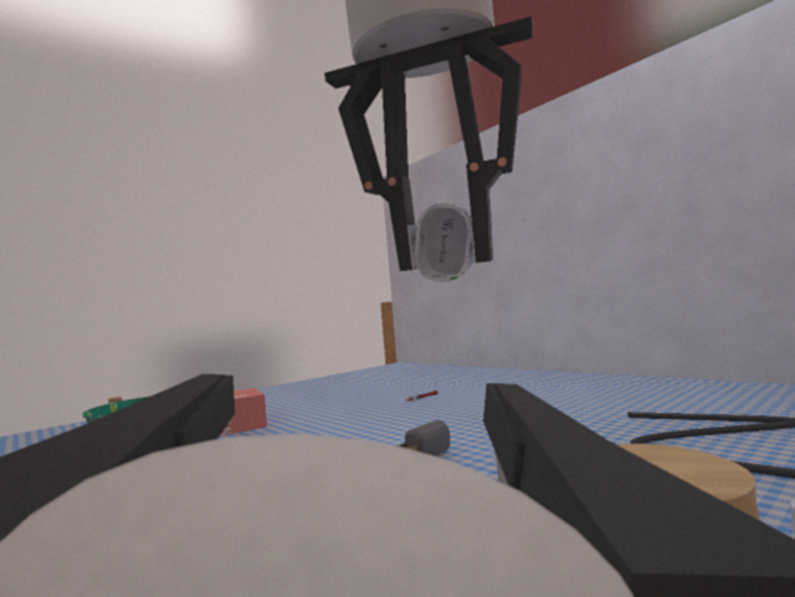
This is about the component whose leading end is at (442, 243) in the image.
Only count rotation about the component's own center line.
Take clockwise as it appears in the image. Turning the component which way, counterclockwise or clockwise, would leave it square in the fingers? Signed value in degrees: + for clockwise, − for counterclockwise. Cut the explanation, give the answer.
-11.0

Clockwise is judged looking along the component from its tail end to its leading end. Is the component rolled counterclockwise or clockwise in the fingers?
counterclockwise

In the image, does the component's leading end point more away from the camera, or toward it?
toward
